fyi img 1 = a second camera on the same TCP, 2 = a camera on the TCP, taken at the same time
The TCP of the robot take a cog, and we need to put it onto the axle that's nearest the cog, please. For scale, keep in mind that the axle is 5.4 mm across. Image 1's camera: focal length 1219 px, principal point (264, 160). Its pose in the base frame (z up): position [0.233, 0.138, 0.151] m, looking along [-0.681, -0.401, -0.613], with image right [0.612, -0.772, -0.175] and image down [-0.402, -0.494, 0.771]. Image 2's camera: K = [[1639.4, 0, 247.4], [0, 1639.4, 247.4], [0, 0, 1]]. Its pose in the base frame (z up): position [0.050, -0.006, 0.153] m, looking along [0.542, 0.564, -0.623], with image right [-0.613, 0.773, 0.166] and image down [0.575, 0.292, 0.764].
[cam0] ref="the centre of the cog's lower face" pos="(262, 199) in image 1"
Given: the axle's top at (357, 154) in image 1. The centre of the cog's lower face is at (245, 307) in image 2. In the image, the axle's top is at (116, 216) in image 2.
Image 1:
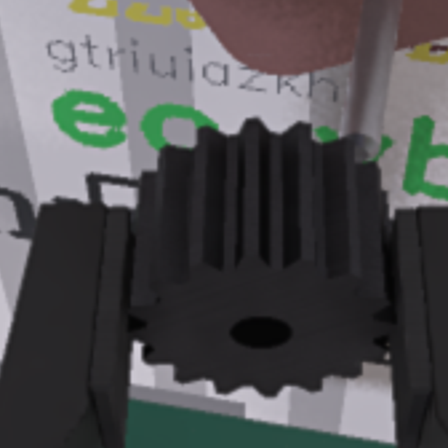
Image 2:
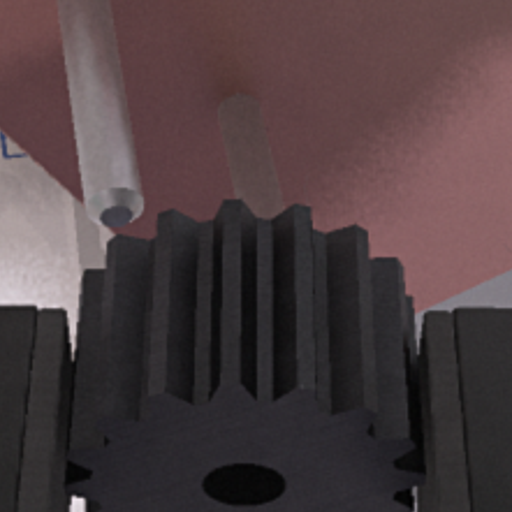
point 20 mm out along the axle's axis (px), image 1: (334, 289)
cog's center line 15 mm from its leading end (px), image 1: (261, 308)
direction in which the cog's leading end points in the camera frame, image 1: [0.00, -0.78, 0.63]
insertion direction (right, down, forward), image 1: [0.18, -0.77, 0.61]
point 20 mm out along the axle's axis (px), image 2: (144, 396)
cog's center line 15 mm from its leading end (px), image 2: (244, 452)
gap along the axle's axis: 11 mm
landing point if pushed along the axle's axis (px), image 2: (226, 218)
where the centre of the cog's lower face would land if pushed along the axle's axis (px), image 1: (277, 131)
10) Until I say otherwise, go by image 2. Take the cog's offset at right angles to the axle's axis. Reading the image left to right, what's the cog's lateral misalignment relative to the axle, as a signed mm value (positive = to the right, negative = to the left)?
+10 mm
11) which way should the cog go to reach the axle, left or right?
left
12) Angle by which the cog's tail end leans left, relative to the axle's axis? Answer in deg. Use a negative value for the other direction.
10
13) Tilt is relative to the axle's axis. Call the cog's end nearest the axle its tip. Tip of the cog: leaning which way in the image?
Right
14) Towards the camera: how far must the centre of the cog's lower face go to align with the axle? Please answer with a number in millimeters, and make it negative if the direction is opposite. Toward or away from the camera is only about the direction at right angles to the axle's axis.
3
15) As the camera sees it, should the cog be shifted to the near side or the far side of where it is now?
the near side
